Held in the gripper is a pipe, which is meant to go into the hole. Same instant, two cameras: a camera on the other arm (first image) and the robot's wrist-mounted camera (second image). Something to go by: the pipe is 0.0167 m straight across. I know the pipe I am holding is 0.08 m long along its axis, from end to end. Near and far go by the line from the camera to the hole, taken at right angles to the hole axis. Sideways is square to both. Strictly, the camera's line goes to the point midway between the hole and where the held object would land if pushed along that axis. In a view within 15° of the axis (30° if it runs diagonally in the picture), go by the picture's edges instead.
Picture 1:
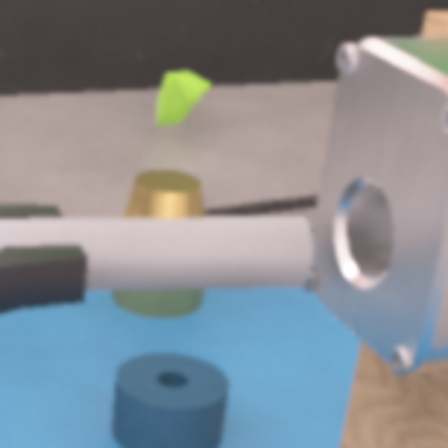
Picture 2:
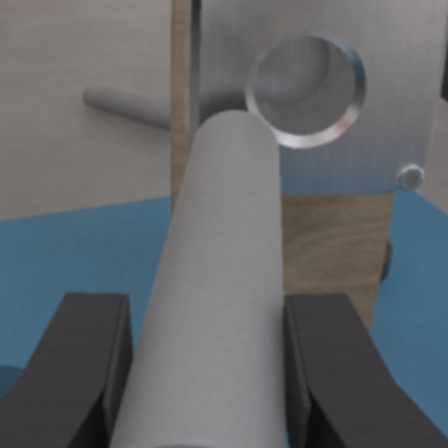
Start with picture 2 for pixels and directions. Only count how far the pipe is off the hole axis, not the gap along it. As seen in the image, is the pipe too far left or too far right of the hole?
Too far left

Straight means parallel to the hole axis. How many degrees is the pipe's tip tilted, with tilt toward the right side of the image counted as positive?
9°

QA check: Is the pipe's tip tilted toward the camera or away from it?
The tip is tilted 5° away from the camera.

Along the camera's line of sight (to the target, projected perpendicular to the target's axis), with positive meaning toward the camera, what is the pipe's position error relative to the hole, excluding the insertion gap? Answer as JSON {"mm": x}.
{"mm": -1.8}

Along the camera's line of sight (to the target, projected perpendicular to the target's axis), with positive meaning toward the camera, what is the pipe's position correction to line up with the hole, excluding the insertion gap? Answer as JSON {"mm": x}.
{"mm": 1.8}

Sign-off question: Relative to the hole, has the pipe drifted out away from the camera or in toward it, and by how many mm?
Out away from the camera, 1.8 mm
